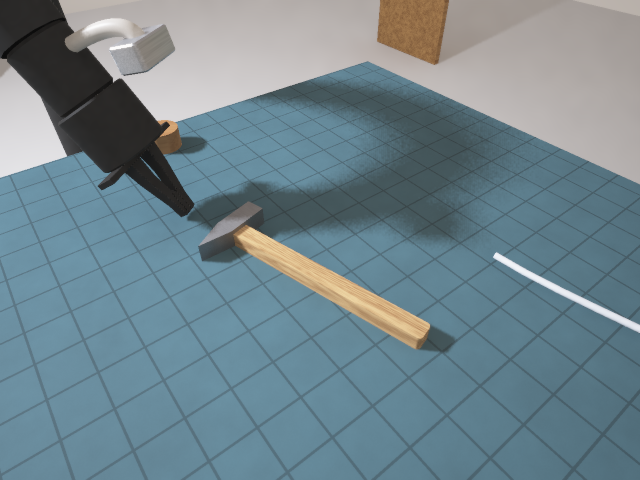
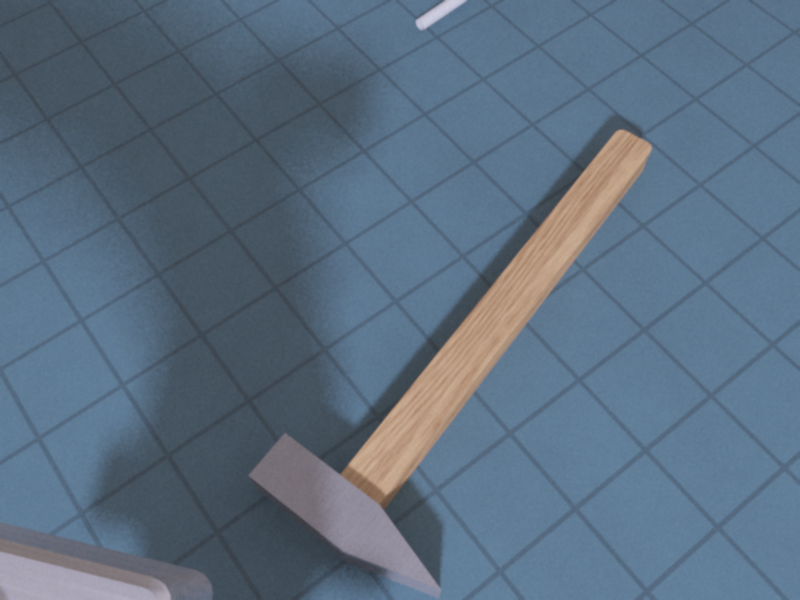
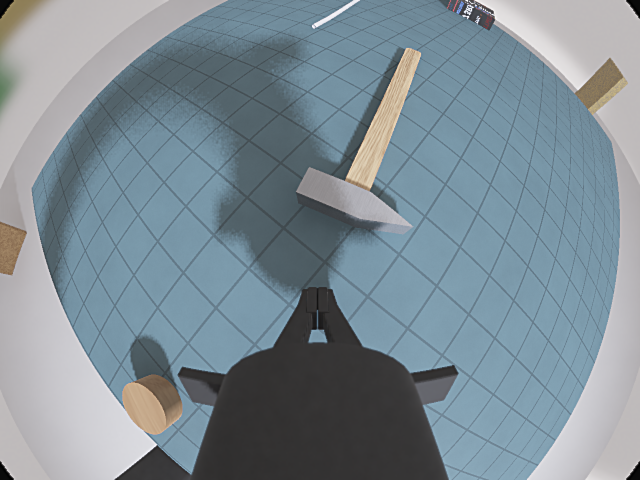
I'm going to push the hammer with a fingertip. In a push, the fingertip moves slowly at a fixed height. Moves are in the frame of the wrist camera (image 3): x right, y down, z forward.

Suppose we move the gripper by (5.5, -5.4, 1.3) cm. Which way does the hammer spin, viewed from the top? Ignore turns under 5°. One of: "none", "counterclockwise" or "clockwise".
counterclockwise
